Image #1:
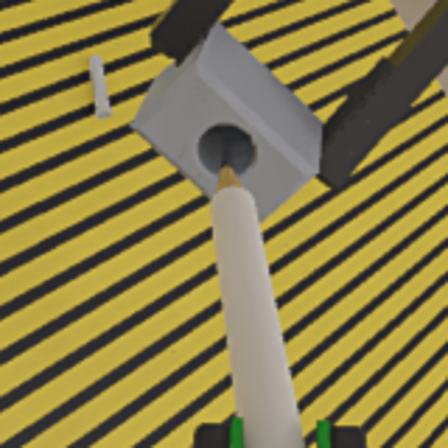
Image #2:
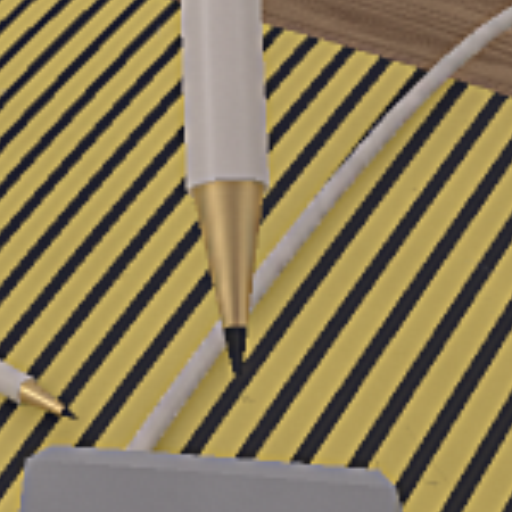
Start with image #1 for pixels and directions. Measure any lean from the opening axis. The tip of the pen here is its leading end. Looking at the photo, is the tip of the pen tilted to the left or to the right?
To the left.
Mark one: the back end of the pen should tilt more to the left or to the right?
left
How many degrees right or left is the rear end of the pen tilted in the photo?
11° right.
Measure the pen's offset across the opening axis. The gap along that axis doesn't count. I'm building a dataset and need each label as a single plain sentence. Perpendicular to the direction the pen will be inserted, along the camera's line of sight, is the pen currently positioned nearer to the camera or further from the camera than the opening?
It is positioned nearer to the camera.
